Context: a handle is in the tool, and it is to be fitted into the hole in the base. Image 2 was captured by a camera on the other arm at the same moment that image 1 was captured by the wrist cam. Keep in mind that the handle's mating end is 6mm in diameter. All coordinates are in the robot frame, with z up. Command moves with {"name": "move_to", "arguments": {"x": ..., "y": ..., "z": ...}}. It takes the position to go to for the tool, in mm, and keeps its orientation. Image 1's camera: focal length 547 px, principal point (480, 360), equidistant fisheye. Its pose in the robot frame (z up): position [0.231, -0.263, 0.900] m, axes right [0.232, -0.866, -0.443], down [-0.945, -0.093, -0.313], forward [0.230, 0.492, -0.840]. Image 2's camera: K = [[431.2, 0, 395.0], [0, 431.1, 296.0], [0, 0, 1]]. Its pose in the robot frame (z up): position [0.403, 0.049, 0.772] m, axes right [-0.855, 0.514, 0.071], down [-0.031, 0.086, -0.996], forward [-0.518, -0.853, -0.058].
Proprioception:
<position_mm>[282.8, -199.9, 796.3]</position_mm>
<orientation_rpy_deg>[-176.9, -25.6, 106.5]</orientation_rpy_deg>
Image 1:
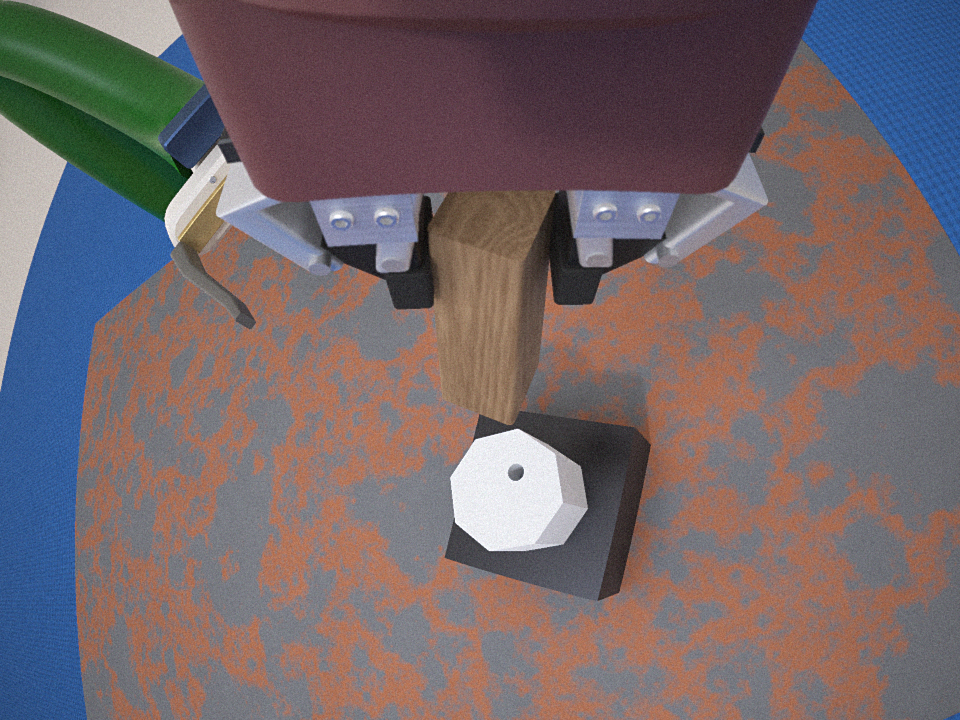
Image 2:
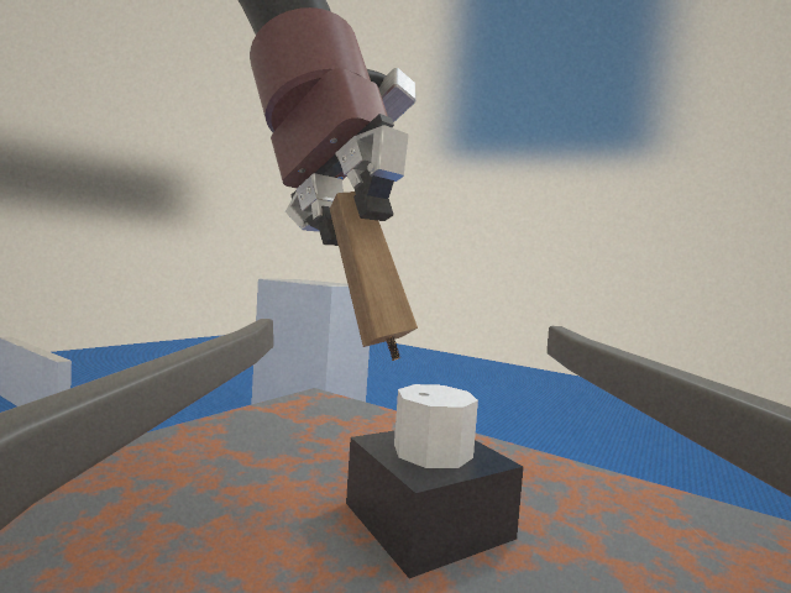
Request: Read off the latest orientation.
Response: [-176.9, -25.6, 106.5]
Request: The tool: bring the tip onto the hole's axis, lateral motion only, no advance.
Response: {"name": "move_to", "arguments": {"x": 256.4, "y": -206.2, "z": 796.3}}
